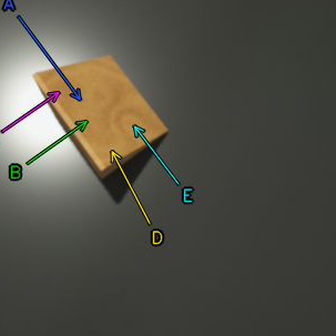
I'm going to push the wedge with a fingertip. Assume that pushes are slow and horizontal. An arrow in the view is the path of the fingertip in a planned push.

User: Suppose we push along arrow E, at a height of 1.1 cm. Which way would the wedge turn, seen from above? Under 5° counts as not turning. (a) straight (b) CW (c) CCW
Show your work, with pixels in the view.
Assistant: The push goes from [178, 183] to [134, 126].
In the view, it goes mostly up.
The center of mass is at [95, 116].
The push's line passes right of the center of mass.
Pushing up, right of the center of mass, turns it counterclockwise.
Answer: c
